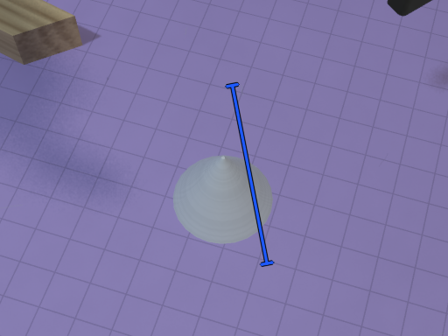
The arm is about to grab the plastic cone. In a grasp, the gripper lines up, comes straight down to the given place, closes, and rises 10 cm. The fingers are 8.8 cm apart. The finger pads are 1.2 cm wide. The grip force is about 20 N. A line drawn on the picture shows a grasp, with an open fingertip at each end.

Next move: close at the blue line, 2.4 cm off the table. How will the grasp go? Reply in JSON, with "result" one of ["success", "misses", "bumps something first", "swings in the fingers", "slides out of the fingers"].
{"result": "slides out of the fingers"}
